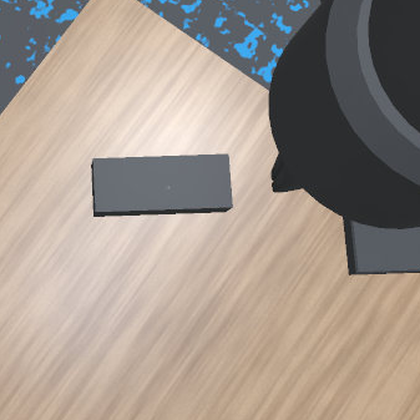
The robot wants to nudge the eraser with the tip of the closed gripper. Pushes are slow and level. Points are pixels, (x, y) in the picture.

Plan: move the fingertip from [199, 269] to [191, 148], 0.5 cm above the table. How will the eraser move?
It slides, and turns counterclockwise by about 50° (seen from above).
